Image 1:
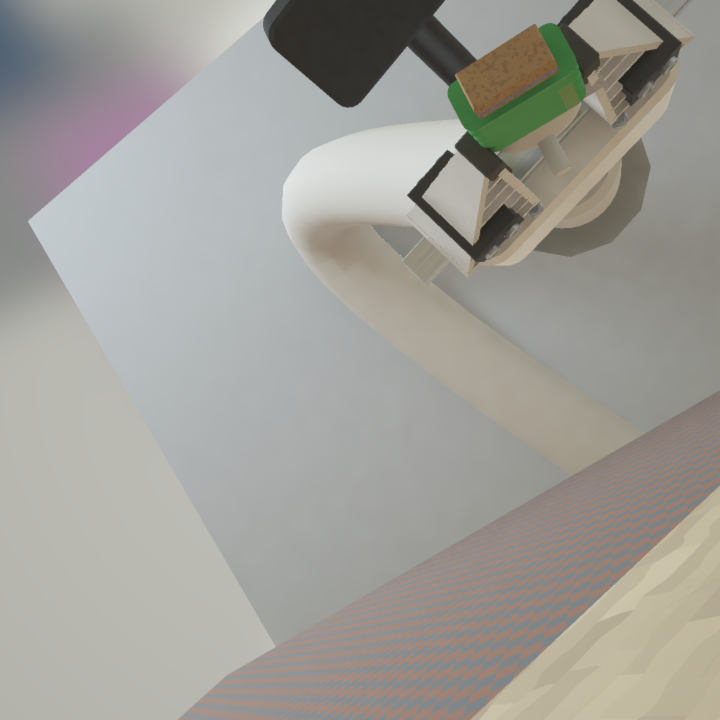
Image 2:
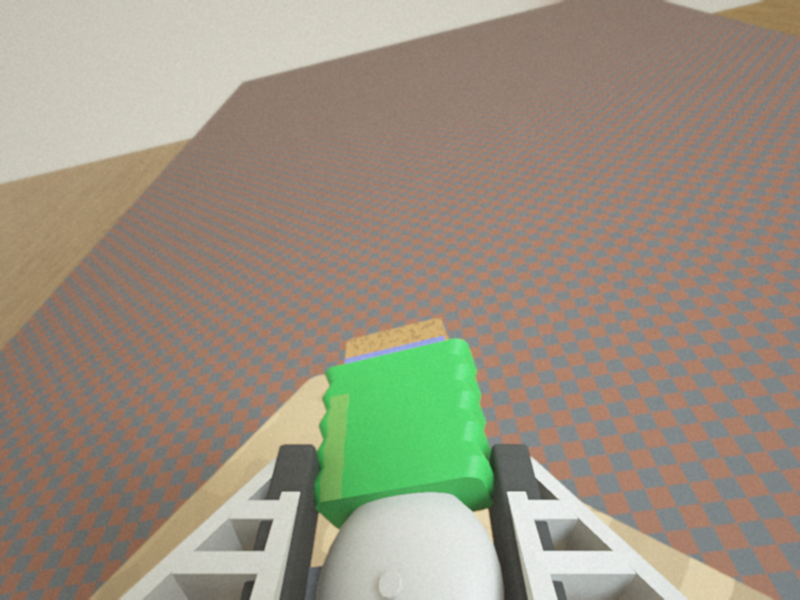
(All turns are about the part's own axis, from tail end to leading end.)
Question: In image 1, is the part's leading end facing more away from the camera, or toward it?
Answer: toward
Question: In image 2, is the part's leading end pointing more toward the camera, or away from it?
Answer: away
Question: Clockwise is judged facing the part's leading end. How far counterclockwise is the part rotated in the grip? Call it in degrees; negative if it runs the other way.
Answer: -18
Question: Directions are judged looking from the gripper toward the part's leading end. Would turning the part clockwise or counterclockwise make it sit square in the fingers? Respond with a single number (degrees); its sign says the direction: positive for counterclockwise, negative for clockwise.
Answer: -18
